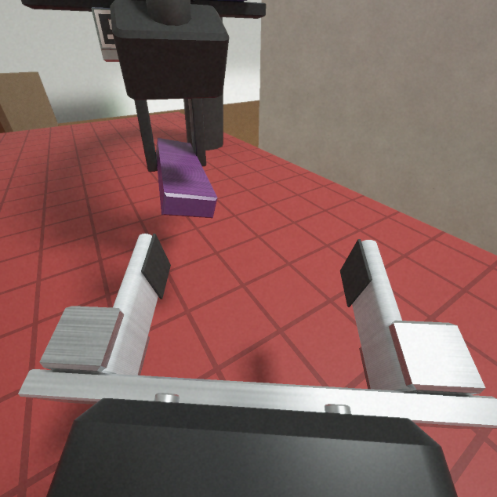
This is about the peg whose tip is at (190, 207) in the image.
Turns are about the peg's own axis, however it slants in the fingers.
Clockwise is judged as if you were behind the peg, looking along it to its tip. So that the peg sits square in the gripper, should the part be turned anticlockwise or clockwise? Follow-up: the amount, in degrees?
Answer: Clockwise, 14°

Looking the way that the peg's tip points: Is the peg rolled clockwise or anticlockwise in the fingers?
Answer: Anticlockwise

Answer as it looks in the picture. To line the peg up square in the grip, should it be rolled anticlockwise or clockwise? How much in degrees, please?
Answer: Anticlockwise, 14°
